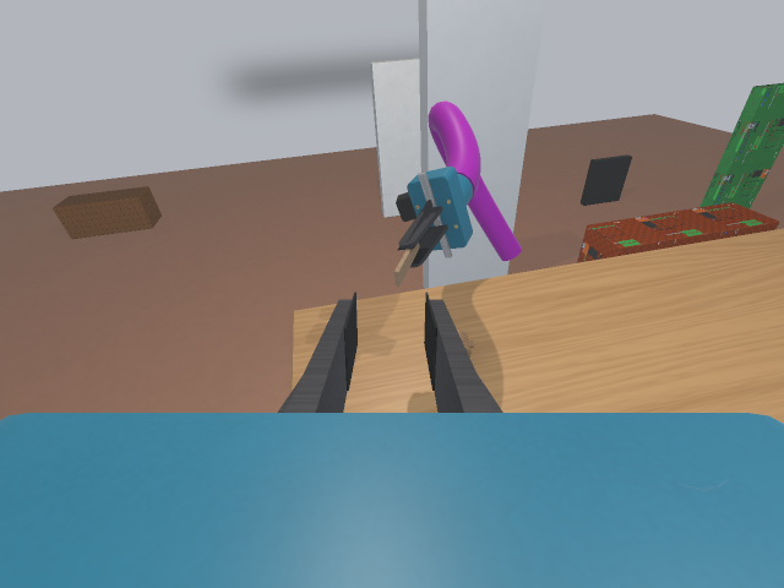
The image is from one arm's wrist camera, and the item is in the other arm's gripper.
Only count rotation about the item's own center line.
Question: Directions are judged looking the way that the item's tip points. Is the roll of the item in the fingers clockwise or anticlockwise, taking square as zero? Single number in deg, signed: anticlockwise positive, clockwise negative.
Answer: +17
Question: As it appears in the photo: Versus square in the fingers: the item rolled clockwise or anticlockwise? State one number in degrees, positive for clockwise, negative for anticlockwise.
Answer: +17
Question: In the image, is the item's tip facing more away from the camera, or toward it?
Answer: toward
